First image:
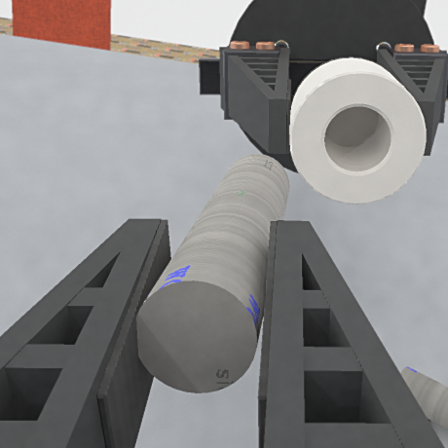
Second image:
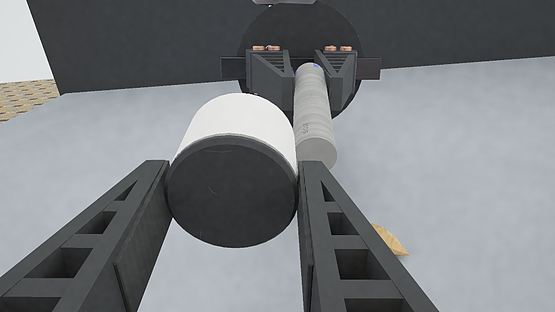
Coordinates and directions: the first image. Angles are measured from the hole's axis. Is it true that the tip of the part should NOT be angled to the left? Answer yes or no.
no
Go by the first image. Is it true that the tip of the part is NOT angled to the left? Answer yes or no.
yes
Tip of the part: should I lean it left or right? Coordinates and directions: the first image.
Left.
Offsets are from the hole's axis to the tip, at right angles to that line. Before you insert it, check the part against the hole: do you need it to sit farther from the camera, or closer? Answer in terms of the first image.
Closer
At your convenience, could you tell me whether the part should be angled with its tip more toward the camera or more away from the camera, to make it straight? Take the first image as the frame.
Toward
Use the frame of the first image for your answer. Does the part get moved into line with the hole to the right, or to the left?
right
